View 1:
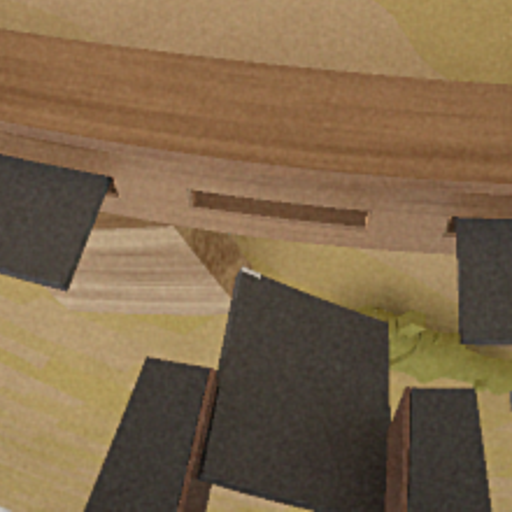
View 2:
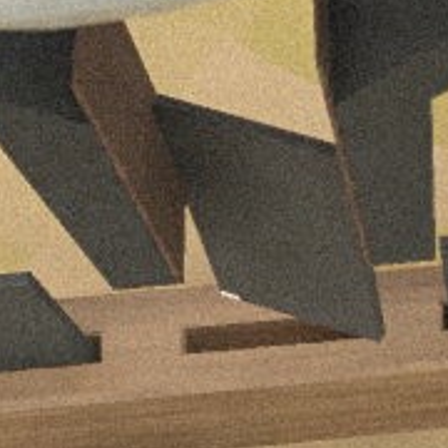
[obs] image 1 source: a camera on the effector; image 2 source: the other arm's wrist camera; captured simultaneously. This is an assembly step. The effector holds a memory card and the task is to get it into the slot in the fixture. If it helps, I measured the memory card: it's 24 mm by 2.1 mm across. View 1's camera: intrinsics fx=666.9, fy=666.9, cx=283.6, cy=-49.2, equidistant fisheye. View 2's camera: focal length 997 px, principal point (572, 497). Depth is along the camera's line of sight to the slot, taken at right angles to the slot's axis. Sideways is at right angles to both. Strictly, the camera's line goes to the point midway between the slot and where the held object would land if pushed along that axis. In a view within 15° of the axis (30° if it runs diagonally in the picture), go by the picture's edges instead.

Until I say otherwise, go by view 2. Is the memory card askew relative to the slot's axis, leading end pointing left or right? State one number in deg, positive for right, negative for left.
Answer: -5

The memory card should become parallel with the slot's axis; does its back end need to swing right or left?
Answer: Left

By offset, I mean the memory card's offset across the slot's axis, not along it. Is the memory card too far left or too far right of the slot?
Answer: right

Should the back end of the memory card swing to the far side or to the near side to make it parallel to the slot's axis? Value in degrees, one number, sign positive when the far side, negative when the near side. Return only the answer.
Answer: -8

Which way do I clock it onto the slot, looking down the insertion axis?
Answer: Counterclockwise

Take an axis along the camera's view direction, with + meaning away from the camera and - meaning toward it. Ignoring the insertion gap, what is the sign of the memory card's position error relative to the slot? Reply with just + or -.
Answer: -

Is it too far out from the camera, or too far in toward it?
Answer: Too far in toward the camera, 6.7 mm.

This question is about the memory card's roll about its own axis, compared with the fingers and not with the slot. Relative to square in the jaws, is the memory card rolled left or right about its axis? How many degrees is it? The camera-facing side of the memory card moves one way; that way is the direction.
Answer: Left, 27 degrees
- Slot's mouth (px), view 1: (278, 212)
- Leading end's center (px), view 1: (314, 299)
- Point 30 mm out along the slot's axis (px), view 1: (244, 398)
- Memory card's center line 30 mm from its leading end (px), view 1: (298, 490)
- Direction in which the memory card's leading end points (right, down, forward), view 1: [0.09, -0.37, 0.92]
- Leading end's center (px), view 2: (303, 313)
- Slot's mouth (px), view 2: (273, 331)
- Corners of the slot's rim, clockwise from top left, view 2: (184, 326), (360, 310), (361, 336), (183, 352)
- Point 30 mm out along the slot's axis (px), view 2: (211, 209)
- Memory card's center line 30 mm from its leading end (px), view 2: (252, 139)
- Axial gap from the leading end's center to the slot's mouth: 11.8 mm
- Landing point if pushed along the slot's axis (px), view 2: (320, 354)
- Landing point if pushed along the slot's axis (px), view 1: (322, 234)

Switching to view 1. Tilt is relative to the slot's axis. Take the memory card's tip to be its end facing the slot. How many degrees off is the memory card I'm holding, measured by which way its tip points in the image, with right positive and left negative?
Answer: -2°

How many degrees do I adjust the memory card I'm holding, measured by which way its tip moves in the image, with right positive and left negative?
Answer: 2°

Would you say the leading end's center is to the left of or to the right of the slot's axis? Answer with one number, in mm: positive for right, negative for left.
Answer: 7.1

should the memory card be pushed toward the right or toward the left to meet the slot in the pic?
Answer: toward the left
